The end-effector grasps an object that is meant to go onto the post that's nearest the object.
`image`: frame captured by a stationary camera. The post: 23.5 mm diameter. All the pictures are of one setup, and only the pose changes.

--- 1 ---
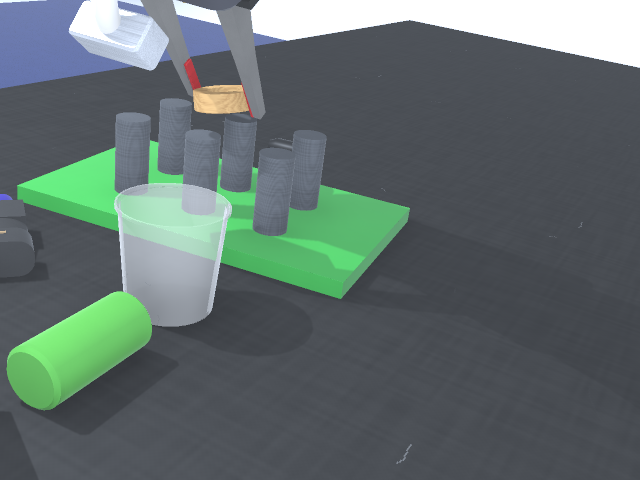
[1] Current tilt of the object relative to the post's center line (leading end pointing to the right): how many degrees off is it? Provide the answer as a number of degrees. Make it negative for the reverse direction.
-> 8
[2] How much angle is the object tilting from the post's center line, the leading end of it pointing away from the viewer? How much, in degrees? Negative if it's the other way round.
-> -6
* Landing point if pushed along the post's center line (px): [225, 116]
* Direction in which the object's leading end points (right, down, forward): [0.03, 0.94, 0.34]

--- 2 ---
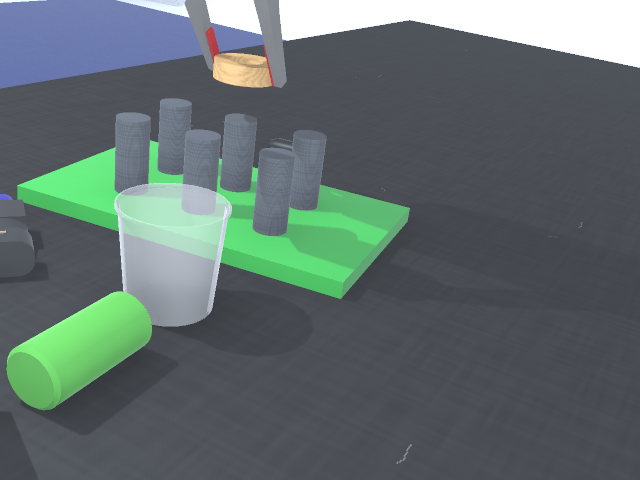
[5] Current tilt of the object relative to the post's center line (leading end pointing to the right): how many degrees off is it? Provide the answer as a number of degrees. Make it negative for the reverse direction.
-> 0
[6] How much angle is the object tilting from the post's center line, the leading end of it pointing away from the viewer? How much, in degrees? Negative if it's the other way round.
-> 0
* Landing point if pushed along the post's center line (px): [241, 118]
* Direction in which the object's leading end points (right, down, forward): [-0.13, 0.90, 0.41]
